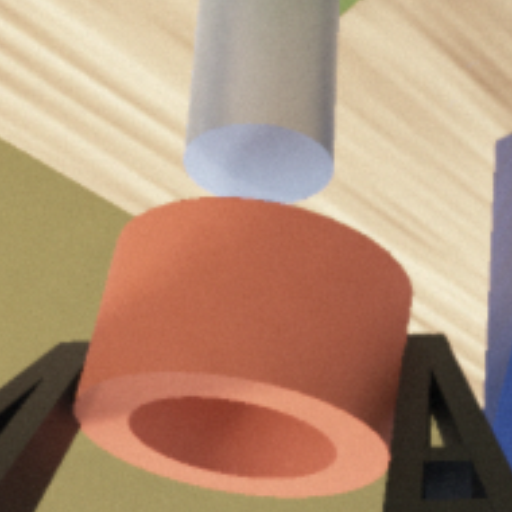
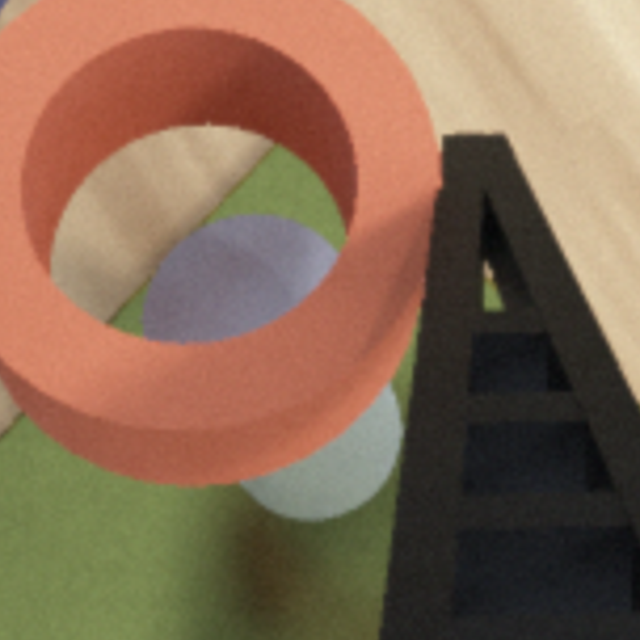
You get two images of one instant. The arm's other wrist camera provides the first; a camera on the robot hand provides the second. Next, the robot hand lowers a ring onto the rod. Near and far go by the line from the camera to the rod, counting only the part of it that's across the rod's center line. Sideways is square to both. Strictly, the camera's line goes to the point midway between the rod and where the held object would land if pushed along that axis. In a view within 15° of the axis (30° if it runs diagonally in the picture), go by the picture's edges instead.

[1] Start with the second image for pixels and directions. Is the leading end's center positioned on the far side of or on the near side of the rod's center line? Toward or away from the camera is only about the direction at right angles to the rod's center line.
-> far side
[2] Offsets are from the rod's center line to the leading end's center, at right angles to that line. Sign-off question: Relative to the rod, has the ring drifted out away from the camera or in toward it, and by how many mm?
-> Out away from the camera, 1.0 mm
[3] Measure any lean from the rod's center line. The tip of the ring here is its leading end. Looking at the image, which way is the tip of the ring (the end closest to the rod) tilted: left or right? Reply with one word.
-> left
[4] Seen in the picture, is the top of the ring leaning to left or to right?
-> right
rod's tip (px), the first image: (259, 166)
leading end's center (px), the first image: (267, 274)
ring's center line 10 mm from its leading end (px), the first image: (248, 367)
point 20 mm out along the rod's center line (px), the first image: (247, 344)
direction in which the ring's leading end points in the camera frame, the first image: [0.10, -0.87, 0.48]
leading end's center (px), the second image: (201, 264)
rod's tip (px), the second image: (250, 316)
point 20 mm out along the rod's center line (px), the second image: (204, 235)
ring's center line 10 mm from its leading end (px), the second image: (195, 219)
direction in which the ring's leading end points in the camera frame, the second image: [-0.14, 0.36, 0.92]
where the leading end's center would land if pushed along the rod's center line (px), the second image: (229, 312)
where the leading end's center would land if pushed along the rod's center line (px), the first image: (273, 167)
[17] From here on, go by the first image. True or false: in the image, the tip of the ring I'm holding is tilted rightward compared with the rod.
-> True
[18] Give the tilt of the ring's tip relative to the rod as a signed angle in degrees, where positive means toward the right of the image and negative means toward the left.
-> +7°
